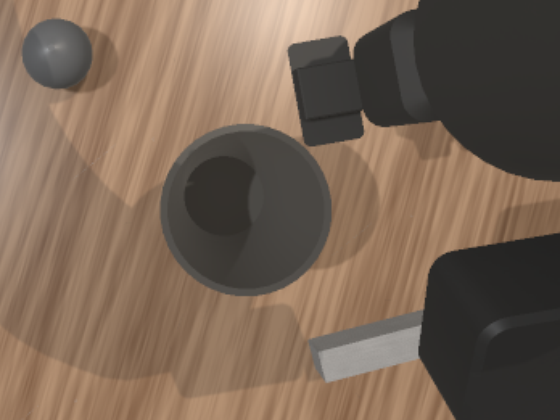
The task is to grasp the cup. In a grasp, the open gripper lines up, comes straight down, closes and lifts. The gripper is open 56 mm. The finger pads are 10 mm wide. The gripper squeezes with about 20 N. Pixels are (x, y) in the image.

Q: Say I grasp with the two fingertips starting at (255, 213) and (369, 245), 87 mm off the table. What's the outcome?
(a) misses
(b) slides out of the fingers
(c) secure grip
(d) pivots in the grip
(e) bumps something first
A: c
